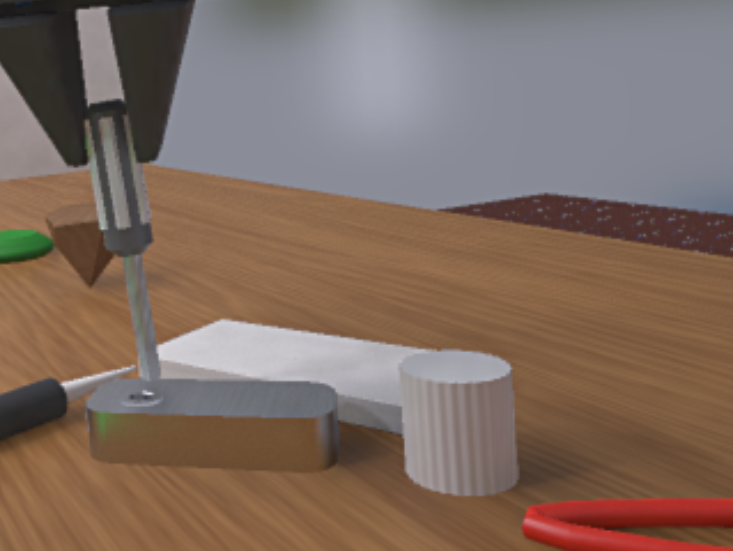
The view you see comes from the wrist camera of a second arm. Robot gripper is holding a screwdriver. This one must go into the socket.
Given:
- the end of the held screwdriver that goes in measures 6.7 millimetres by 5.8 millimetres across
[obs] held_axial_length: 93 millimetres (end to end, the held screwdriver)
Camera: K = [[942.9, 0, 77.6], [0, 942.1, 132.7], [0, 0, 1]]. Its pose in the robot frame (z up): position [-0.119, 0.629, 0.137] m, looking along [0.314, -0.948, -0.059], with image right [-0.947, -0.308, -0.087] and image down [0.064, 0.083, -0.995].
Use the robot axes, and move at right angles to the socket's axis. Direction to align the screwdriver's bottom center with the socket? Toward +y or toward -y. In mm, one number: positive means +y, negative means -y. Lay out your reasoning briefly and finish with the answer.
Move to the right ≈ -4.2 mm, along [-0.96, -0.27, 0.00]
Move further from the camera ≈ -11.4 mm, along [0.27, -0.96, 0.00]
y: -4.2 × -0.27 + -11.4 × -0.96 = 12.1 mm
So: +12.1
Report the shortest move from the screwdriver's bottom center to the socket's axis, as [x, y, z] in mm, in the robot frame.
[1.0, 12.1, 0.0]
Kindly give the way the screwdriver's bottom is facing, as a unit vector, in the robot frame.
[-0.08, -0.03, -1.00]
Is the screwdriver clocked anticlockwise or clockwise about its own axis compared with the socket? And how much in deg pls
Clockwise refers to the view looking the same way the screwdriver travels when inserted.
Can't tell exactly from this view: somewhere between 29° clockwise and 25° anticlockwise. A closer look or another angle would help.
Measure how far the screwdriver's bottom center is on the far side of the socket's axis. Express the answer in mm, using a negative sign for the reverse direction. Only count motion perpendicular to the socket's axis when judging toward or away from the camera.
+11.4
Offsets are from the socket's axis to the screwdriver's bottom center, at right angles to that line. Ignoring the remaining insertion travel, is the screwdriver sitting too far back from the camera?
Yes.
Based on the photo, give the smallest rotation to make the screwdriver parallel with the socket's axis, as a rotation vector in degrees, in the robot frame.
[2, -4, 0]
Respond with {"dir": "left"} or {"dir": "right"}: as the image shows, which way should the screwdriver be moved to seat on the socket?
{"dir": "left"}
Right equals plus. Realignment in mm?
-4.2 mm
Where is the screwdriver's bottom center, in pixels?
(152, 378)
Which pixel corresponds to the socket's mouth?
(140, 395)
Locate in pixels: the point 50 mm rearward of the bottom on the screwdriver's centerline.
(127, 229)
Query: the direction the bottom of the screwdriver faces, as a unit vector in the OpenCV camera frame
[0.17, 0.98, 0.06]
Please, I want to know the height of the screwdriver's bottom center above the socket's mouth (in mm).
1.7 mm
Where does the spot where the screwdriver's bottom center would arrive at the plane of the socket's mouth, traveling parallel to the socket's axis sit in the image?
(152, 383)
